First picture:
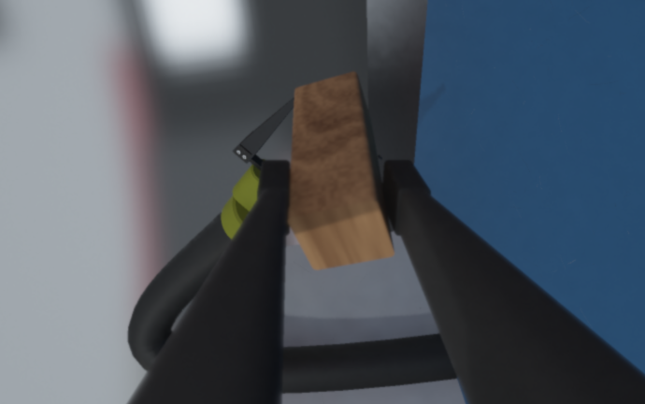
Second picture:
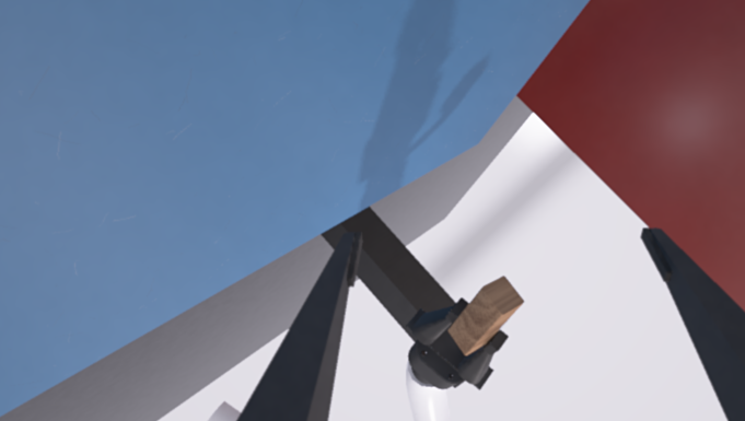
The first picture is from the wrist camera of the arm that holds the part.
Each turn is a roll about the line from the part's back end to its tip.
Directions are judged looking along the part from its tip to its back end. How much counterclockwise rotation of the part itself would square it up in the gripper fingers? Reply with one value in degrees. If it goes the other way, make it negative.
+19
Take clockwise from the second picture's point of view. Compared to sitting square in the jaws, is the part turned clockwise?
Yes
